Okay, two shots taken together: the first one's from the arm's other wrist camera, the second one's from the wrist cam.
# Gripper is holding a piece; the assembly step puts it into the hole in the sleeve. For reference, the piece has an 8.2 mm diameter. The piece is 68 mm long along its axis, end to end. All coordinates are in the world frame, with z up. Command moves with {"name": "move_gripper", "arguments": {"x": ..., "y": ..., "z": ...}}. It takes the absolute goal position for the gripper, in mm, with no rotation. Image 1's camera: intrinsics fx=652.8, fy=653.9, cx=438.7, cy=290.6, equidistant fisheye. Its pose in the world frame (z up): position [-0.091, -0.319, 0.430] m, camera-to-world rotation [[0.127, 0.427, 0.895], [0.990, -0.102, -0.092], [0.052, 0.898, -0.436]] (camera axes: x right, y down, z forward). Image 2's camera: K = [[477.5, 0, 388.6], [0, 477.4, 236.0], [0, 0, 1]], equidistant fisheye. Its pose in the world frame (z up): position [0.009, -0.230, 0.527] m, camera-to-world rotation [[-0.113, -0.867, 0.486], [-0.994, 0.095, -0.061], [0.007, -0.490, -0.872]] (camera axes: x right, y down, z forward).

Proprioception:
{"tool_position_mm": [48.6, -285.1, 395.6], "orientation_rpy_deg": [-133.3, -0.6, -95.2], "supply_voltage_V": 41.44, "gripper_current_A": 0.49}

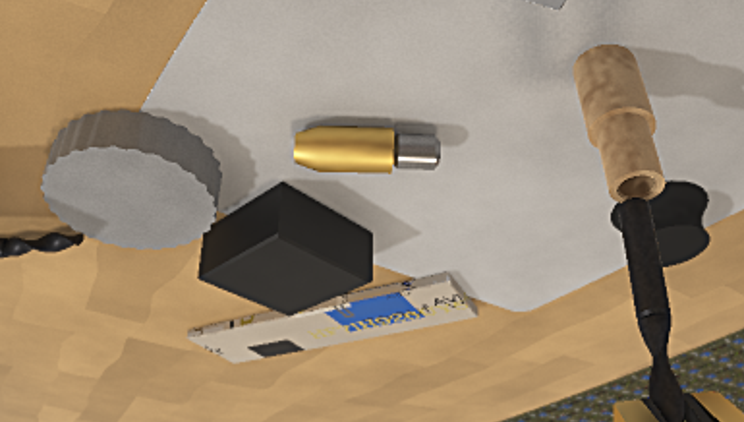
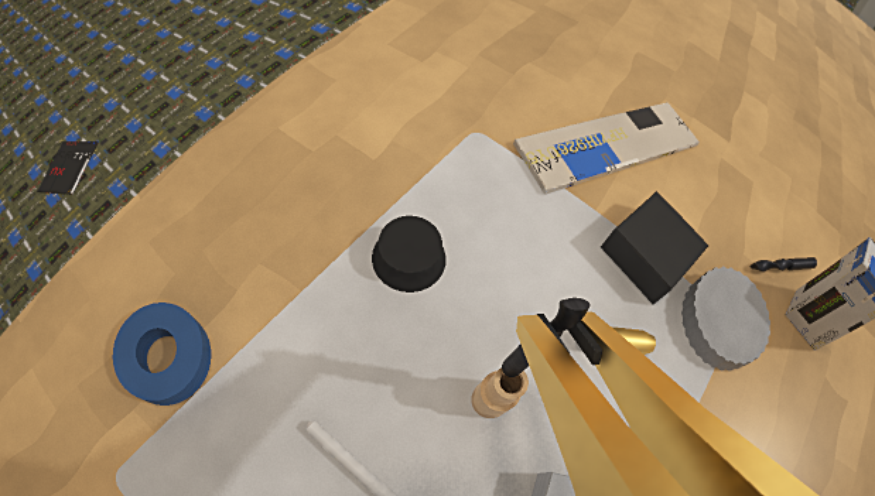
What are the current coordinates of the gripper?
[48.6, -285.1, 395.6]

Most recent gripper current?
0.49 A

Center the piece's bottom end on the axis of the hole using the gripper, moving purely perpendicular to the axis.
{"name": "move_gripper", "arguments": {"x": 43.2, "y": -284.4, "z": 395.6}}
